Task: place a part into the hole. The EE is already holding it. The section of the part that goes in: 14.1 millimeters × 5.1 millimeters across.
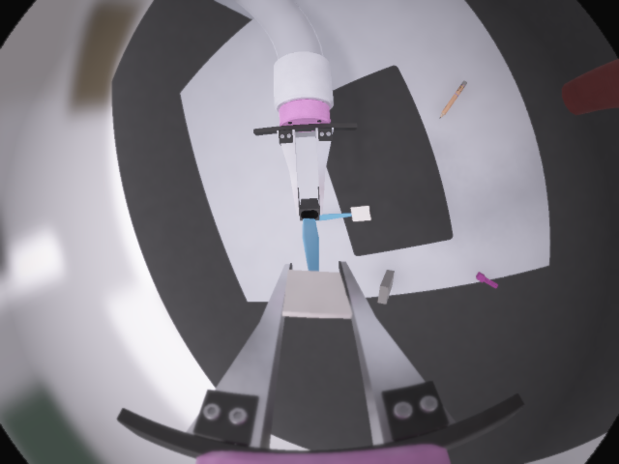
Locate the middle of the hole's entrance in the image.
(309, 214)
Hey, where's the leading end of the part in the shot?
(309, 220)
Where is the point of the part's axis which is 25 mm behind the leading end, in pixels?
(309, 226)
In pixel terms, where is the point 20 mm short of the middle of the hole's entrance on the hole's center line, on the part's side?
(309, 220)
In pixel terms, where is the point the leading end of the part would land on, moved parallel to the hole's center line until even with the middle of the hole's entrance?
(309, 215)
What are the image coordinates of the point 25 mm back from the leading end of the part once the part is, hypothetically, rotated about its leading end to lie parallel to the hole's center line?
(308, 227)
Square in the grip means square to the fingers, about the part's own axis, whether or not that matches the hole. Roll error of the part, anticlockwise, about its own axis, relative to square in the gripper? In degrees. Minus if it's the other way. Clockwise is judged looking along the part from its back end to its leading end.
-7
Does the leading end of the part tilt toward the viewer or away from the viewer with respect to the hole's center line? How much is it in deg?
3 degrees away
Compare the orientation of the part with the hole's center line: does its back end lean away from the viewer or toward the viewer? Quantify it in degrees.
3 degrees toward
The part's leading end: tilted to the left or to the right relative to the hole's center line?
left
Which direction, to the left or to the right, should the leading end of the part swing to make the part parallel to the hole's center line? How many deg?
2 degrees right
